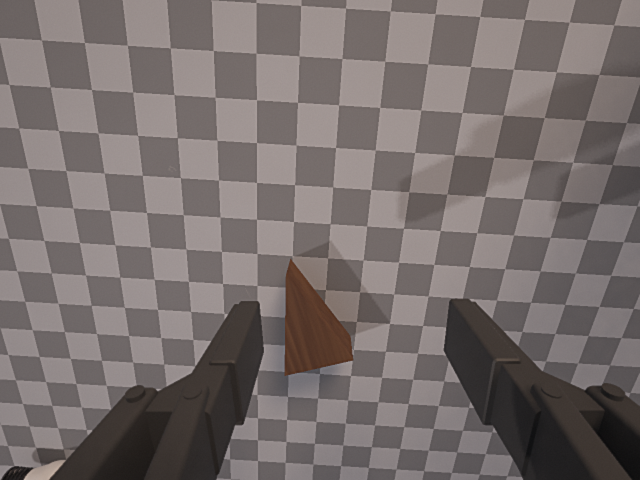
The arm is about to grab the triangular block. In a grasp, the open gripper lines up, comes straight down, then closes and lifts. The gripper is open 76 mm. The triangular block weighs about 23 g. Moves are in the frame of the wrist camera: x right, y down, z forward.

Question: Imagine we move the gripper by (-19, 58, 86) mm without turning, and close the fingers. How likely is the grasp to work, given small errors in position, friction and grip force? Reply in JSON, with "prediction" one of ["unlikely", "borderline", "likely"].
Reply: {"prediction": "borderline"}

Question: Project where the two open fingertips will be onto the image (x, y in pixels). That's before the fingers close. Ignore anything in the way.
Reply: (256, 378) and (368, 377)

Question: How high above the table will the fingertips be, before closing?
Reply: 14 mm
